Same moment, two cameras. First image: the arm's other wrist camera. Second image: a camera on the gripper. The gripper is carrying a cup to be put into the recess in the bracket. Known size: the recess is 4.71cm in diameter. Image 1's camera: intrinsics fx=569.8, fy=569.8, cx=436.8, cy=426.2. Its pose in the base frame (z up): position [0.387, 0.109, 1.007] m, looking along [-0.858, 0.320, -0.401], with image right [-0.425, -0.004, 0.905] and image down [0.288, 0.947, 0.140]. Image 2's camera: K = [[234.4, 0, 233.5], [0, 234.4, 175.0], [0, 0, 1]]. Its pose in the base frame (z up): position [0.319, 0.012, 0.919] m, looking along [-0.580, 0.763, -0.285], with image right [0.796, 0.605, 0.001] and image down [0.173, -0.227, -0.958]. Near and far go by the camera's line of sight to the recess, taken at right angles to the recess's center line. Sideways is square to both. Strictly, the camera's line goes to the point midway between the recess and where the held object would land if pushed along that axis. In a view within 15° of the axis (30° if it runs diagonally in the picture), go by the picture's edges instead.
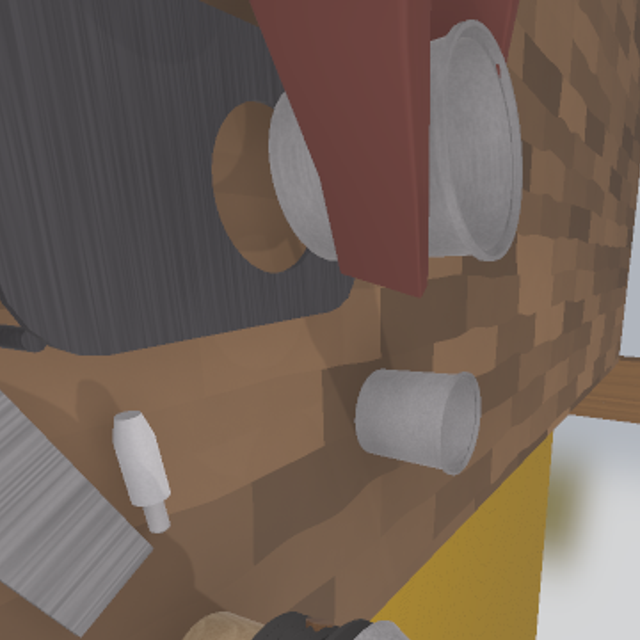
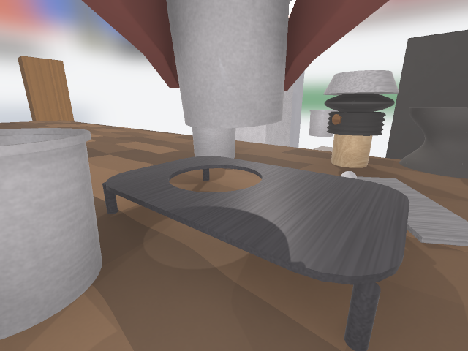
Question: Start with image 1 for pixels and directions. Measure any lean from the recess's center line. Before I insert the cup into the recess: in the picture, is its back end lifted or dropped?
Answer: Lifted
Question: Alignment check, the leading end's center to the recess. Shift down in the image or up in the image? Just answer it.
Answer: Down
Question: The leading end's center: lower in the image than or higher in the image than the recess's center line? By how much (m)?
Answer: Higher, 0.0033 m
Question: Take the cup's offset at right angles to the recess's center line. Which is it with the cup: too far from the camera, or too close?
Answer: Too close to the camera, 12.7 mm.
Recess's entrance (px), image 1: (273, 191)
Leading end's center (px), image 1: (325, 176)
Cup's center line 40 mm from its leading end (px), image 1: (470, 152)
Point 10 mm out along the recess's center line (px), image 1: (300, 190)
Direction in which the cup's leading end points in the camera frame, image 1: [-0.90, -0.06, 0.44]
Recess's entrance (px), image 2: (215, 175)
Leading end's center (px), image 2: (233, 120)
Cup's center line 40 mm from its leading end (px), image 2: (228, 11)
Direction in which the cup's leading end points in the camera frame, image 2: [0.05, 0.93, 0.36]
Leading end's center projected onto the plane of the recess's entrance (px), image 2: (233, 181)
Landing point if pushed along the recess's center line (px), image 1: (240, 179)
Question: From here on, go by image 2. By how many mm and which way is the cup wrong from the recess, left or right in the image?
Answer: 8.6 mm right
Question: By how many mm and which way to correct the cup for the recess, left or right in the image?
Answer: 8.6 mm left
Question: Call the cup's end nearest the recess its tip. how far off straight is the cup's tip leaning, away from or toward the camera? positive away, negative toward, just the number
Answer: +4°
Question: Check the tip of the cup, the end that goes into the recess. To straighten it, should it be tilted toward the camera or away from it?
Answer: Toward the camera
